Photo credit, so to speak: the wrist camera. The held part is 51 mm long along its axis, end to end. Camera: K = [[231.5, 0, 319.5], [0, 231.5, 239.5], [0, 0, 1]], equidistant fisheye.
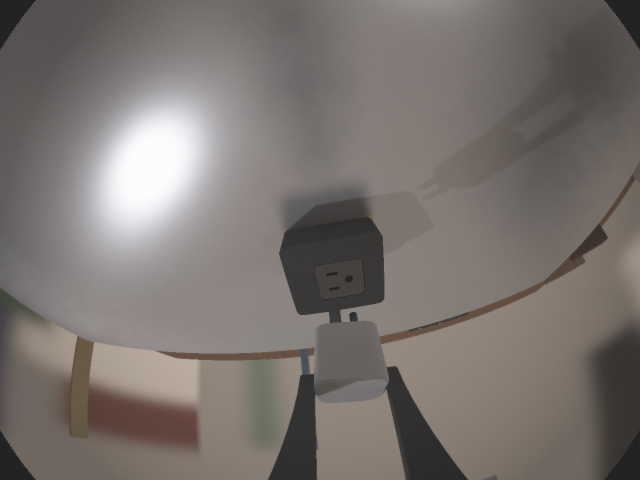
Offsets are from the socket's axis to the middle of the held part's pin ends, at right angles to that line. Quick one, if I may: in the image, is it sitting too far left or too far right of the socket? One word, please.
left
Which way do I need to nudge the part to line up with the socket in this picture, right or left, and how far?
Right, 2 mm
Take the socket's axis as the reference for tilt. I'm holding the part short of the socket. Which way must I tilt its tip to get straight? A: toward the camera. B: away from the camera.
B
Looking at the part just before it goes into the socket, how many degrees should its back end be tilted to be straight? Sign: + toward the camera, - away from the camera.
+1.8°
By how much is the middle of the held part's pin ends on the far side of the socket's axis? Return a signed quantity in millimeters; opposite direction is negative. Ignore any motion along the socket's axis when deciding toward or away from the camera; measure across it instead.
+4
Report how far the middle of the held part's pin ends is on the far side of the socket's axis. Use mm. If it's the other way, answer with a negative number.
+4
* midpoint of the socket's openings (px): [340, 280]
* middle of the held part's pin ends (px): [343, 314]
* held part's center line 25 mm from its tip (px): [346, 348]
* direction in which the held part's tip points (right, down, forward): [-0.01, -0.47, 0.88]
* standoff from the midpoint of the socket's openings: 30 mm
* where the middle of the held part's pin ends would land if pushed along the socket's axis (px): [338, 284]
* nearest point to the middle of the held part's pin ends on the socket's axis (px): [345, 309]
